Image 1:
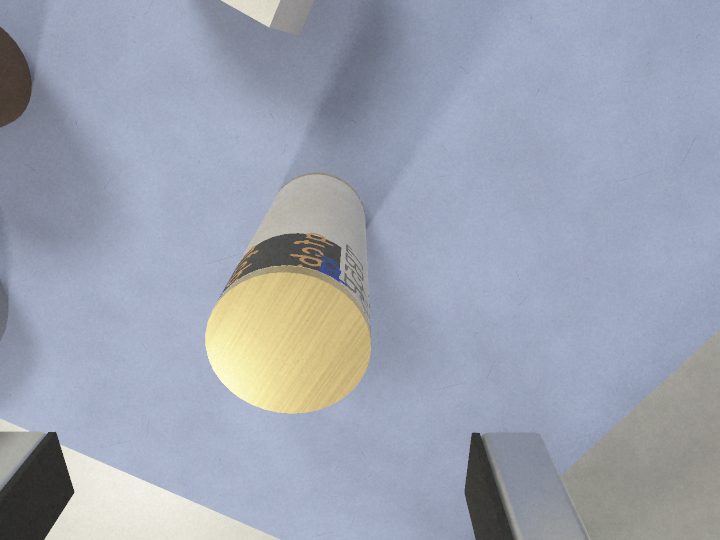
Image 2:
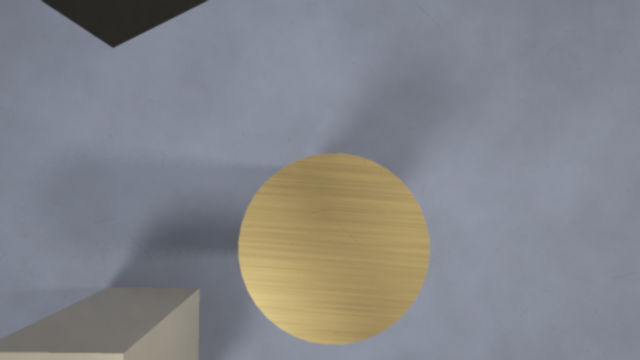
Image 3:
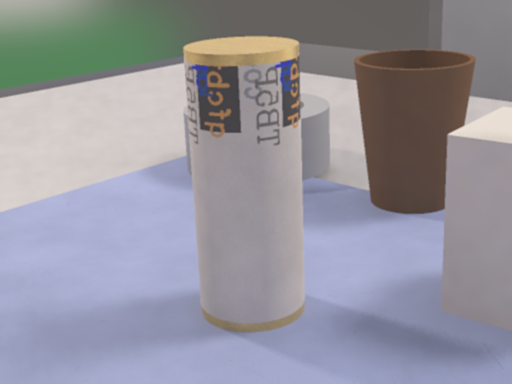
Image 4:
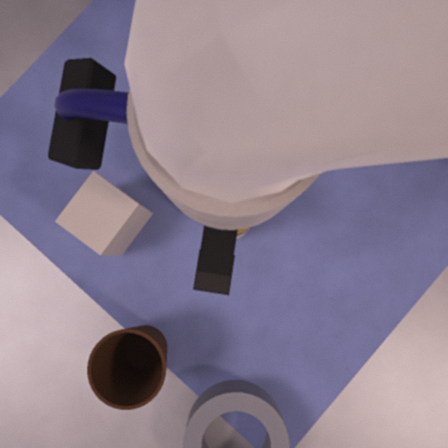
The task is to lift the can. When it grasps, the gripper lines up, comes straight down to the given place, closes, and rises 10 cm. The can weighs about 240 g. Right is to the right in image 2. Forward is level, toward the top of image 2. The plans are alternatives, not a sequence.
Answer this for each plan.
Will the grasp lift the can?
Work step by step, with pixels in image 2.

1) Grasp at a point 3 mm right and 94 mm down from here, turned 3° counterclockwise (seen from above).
Open fingertips: [272, 130] and [385, 328]
Their height above the table: 92 mm
Way in: clear.
The fingers overlap it by 42 mm from their tips.
Width at the pads: 52 mm
Once gripped, the pads press on it head-on.
Weight: about 240 g
Center of mass: [328, 223], 1 mm horizontally from the middle of where it's gripped
The pads can hold that.
Answer: Yes

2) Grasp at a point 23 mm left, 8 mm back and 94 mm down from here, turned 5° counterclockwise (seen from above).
Open fingertips: [201, 153] and [321, 347]
Their height above the table: 92 mm
Way in: clear.
The fingers overlap it by 42 mm from their tips.
They meet a corner or a slope.
That's too steep for friction to hold.
Answer: No
